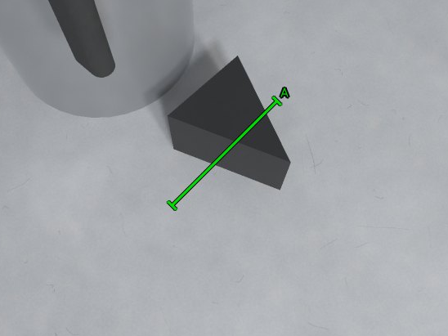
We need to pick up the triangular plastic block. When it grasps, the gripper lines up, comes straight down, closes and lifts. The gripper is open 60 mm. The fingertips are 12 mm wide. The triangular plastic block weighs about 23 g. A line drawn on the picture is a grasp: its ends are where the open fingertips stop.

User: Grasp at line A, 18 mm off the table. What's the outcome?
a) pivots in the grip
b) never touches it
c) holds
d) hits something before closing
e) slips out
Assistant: c
